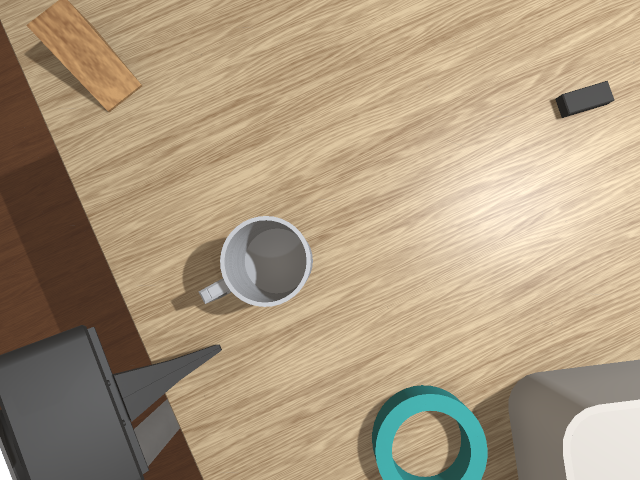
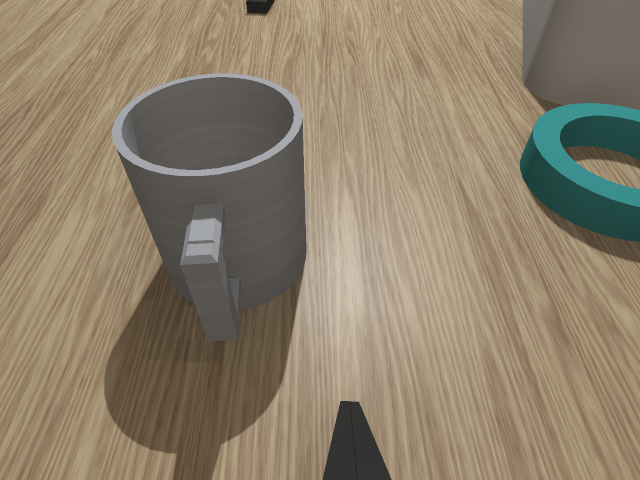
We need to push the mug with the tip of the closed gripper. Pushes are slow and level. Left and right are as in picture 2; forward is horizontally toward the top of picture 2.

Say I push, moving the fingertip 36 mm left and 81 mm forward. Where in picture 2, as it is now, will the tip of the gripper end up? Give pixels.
[271, 253]

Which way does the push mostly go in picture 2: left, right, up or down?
up

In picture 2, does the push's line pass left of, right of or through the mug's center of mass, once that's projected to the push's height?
Right of it

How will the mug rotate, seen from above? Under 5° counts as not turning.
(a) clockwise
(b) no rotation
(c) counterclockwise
c
